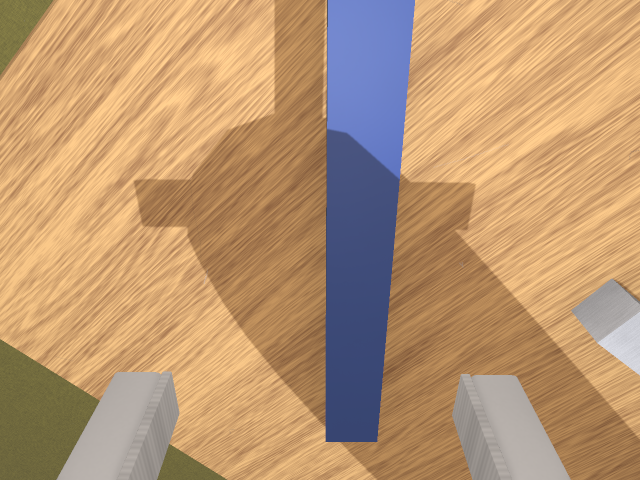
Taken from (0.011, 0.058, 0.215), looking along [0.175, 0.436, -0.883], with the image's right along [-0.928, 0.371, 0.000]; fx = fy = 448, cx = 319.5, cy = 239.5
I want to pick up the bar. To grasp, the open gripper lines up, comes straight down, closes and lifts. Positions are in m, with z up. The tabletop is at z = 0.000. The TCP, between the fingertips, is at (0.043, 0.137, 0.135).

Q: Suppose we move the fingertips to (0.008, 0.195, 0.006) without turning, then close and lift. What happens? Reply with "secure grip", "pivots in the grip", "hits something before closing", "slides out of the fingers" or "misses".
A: hits something before closing
